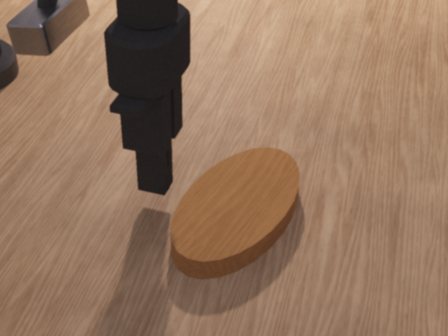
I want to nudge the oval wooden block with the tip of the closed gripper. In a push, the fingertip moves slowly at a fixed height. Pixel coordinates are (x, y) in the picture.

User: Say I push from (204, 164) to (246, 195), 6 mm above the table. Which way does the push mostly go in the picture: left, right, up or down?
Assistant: right

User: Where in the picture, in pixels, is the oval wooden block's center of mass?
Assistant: (237, 207)

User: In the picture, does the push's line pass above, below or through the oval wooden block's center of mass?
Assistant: Above it

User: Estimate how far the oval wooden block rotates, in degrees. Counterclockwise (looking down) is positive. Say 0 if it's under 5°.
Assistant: -21
